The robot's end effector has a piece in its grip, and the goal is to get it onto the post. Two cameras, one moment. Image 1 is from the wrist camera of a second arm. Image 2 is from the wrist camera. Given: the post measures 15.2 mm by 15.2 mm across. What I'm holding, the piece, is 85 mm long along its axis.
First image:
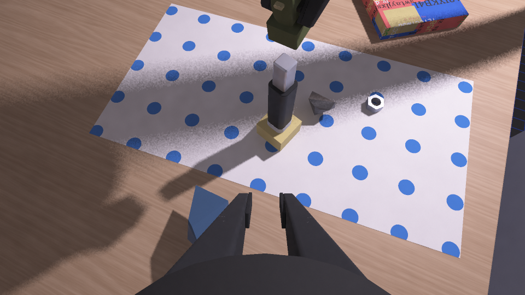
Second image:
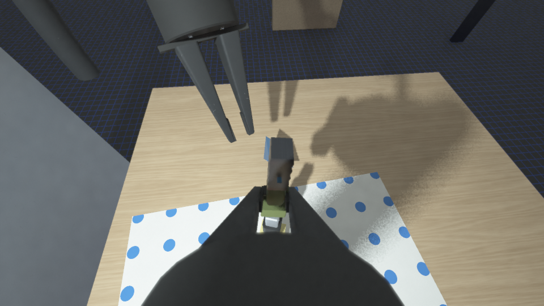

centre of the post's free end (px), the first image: x=285, y=61
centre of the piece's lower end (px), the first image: x=289, y=32
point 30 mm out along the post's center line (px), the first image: x=288, y=33
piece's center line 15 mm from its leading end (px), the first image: x=289, y=16
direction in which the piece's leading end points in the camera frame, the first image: [0.11, 0.31, 0.95]
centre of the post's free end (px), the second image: x=273, y=213
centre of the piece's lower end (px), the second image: x=273, y=205
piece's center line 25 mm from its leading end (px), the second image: x=275, y=192
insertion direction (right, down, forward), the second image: [-0.01, 0.54, 0.84]
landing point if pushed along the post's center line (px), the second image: x=272, y=214
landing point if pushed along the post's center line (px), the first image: x=286, y=60

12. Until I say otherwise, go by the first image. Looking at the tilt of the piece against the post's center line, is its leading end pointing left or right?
right

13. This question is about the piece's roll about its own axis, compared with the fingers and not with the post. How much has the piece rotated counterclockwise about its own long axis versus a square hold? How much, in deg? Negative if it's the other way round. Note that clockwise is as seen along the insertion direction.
0.3

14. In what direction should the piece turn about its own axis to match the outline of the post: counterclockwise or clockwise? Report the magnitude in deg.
10.7° clockwise

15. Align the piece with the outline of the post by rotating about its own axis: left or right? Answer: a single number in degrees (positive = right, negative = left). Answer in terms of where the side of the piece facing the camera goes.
-10.7

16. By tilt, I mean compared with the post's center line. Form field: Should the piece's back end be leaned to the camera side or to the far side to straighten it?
The back end should be leaned 4.8° to the far side.

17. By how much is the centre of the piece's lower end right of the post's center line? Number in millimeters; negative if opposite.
1.0

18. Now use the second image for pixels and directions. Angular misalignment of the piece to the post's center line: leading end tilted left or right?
left

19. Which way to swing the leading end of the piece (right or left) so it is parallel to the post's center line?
right
